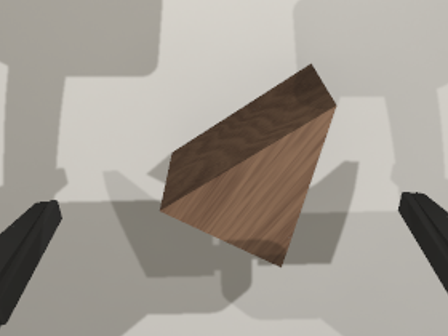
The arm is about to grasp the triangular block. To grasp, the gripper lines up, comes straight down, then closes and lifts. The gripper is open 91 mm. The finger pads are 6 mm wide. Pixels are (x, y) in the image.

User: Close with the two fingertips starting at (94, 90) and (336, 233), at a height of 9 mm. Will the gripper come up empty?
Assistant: No.
